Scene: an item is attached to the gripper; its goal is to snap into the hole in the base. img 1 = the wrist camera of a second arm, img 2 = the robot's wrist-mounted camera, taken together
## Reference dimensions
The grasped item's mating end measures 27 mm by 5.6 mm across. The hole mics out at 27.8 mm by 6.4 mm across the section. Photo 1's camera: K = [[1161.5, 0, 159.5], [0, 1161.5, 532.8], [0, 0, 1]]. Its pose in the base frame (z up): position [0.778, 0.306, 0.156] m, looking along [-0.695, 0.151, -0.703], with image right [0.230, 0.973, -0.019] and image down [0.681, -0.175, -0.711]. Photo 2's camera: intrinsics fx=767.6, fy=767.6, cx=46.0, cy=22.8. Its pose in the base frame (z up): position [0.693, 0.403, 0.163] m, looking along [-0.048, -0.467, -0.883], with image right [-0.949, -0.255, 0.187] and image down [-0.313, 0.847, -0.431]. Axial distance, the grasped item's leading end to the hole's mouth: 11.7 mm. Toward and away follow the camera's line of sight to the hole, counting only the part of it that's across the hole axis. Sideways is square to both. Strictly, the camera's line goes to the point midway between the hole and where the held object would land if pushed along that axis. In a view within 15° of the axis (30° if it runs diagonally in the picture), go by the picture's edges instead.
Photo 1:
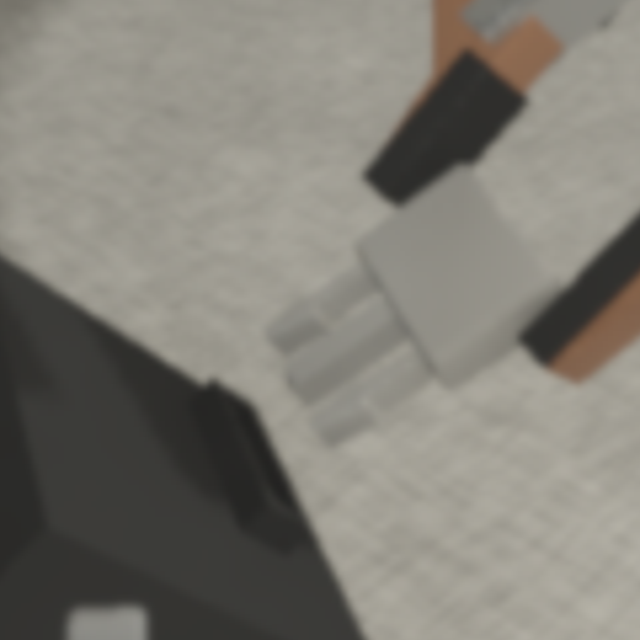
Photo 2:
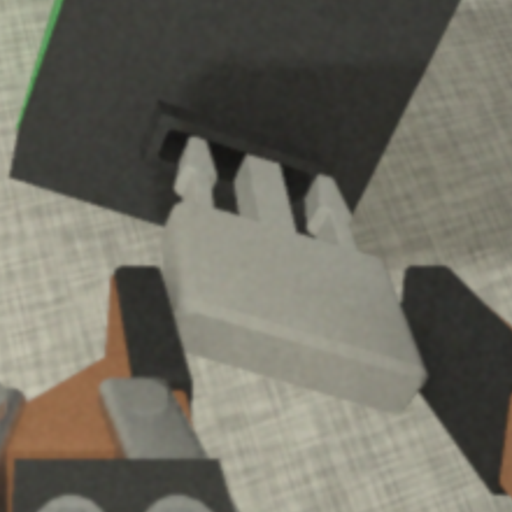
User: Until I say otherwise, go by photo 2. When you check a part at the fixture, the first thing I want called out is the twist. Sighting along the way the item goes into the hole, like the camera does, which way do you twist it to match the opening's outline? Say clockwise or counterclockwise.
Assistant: clockwise

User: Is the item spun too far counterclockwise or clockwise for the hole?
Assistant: Counterclockwise

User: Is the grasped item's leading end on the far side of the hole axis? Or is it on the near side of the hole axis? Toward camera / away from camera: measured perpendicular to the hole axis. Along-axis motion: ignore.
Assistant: Near side

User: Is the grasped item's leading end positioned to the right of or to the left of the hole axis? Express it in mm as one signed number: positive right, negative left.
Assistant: 3

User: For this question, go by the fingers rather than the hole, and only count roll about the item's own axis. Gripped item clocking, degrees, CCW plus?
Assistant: -15°

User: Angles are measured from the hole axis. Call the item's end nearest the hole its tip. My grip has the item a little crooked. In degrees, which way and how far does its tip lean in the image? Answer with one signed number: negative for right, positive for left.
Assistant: -8°

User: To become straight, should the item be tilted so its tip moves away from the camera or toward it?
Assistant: It should be tilted so its tip moves away from the camera.

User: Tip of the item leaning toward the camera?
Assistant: Yes
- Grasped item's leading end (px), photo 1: (295, 388)
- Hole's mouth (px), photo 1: (261, 450)
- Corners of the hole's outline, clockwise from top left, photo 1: (224, 388), (250, 405), (302, 516), (274, 500)
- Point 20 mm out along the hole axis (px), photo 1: (354, 362)
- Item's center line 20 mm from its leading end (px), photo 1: (408, 308)
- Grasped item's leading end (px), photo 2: (256, 171)
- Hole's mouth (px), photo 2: (234, 166)
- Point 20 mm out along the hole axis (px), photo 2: (259, 224)
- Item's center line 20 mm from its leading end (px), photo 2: (273, 256)
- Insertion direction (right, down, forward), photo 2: [0.04, -0.28, 0.96]
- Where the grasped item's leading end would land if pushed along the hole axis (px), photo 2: (241, 140)
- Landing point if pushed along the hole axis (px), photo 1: (241, 439)
